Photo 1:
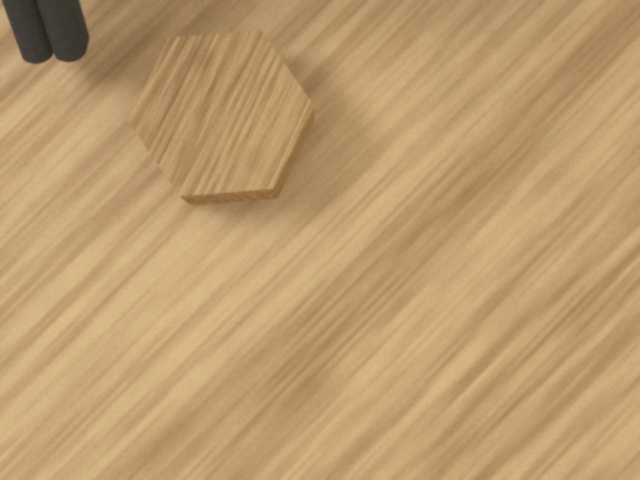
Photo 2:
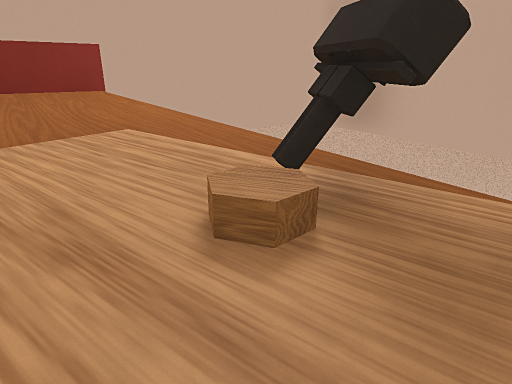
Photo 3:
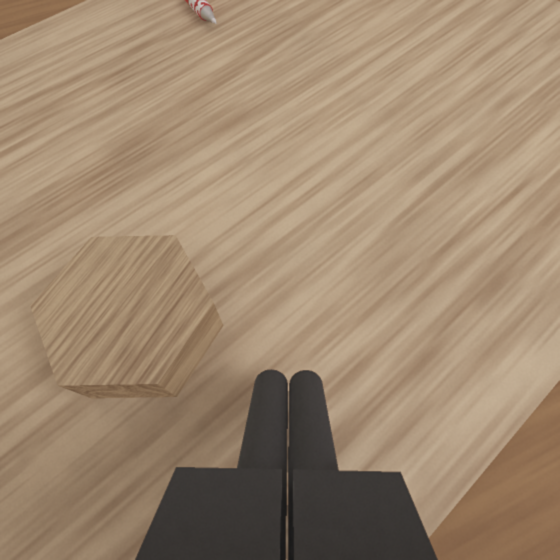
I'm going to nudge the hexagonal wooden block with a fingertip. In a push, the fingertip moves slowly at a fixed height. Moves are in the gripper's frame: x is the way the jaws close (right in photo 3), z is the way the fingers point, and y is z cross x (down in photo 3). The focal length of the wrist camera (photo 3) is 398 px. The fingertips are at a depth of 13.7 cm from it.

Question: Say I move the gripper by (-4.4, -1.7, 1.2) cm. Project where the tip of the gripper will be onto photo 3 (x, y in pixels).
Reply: (169, 333)

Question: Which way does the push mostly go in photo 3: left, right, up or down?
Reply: left

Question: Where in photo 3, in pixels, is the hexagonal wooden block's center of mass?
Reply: (133, 316)

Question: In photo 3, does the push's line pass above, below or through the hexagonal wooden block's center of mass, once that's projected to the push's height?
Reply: Through it

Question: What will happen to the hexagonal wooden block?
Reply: It slides along with almost no turn.

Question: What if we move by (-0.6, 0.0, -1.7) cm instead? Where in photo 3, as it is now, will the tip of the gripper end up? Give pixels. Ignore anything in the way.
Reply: (267, 420)

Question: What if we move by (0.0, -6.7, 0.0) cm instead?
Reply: (290, 195)

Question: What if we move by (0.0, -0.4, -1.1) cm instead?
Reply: (288, 399)
